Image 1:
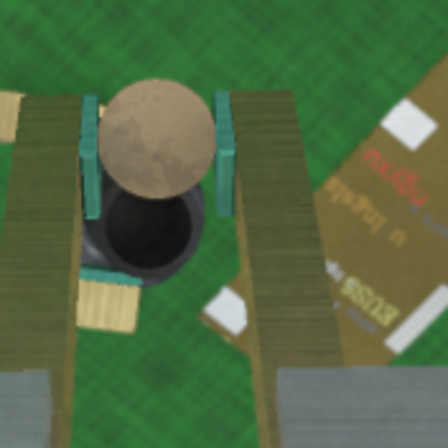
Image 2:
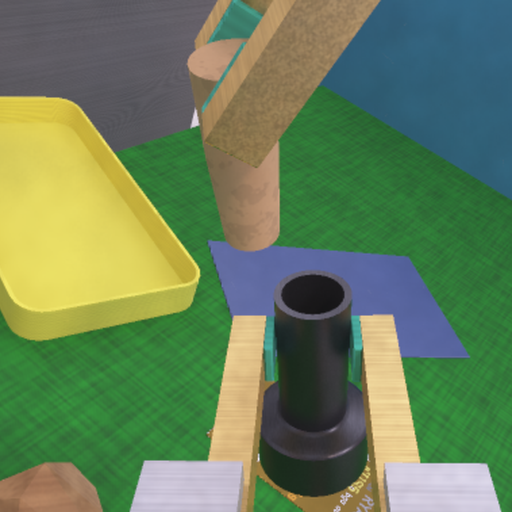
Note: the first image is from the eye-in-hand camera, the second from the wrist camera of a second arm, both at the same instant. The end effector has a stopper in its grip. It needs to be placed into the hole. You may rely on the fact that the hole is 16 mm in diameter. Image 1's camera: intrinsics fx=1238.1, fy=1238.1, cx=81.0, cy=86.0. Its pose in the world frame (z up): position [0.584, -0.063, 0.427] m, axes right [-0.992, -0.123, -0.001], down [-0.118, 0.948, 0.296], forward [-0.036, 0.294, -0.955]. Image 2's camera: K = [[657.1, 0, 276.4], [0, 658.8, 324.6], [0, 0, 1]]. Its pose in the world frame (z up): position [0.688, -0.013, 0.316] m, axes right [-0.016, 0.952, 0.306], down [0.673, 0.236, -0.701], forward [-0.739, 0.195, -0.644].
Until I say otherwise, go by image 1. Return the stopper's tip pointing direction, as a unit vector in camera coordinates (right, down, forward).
[0.06, 0.08, 0.99]
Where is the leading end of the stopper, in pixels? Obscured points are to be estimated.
(157, 148)
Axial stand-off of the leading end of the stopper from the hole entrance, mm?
20.2 mm
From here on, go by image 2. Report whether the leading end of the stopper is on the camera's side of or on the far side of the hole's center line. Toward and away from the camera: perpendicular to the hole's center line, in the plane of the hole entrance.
camera's side
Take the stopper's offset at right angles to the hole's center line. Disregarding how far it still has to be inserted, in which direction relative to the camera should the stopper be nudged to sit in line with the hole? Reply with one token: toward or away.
away
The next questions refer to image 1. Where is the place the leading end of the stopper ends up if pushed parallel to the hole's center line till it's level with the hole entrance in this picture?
(145, 148)
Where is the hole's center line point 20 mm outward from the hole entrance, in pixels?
(161, 233)
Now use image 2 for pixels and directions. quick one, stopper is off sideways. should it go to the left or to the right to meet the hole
to the right
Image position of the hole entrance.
(312, 293)
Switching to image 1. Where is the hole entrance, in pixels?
(148, 225)
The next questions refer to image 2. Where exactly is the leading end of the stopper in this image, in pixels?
(252, 232)
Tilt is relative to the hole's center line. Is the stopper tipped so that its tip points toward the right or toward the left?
Its tip points toward the right.
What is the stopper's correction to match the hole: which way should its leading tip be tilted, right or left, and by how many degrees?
Left, 2 degrees
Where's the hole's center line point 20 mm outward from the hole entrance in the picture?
(312, 226)
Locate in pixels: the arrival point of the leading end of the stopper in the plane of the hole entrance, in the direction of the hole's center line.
(257, 300)
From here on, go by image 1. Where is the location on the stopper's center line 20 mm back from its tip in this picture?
(157, 144)
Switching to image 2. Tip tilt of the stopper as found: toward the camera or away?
As found, the tip is tilted 7° away from the camera.
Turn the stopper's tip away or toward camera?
toward
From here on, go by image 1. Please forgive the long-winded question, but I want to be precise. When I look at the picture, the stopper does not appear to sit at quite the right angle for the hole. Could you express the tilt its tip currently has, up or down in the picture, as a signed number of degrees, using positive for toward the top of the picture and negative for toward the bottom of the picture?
-2°
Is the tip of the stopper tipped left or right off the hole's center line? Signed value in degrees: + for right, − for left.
7
